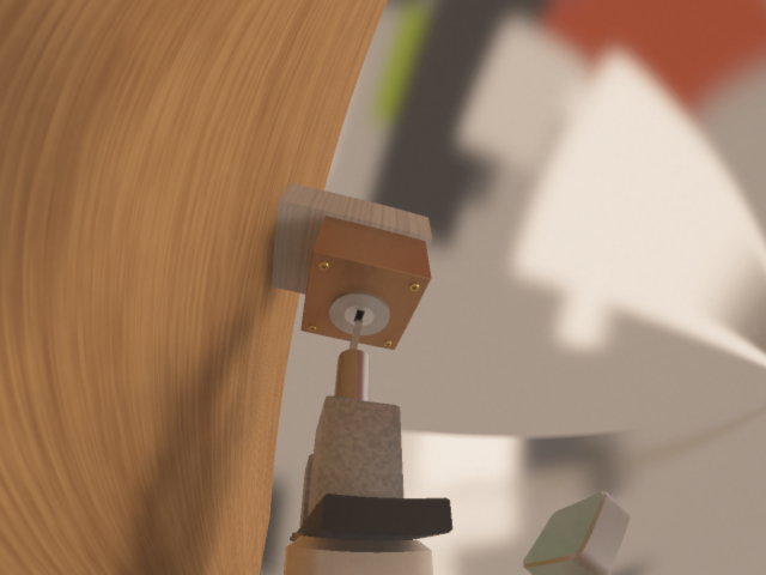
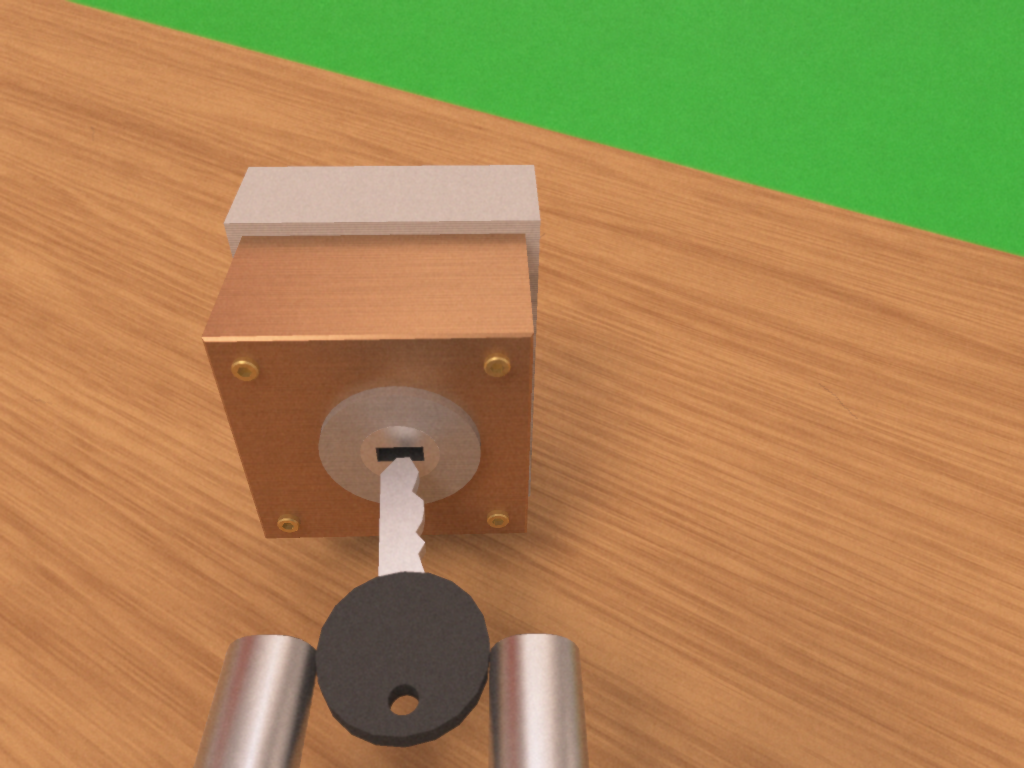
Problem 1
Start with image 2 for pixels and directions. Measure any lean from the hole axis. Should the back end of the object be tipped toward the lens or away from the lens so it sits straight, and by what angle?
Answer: Toward the lens, 4°

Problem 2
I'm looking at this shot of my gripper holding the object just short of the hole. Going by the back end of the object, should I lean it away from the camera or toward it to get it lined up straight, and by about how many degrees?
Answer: Toward the camera, 4°

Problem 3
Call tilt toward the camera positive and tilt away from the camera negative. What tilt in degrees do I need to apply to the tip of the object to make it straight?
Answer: -4°

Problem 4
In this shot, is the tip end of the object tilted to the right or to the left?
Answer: It's tilted to the left.

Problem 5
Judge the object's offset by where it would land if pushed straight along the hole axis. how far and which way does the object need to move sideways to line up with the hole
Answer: 0.7 mm left

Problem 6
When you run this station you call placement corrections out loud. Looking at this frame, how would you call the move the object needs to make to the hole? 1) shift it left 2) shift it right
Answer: 1
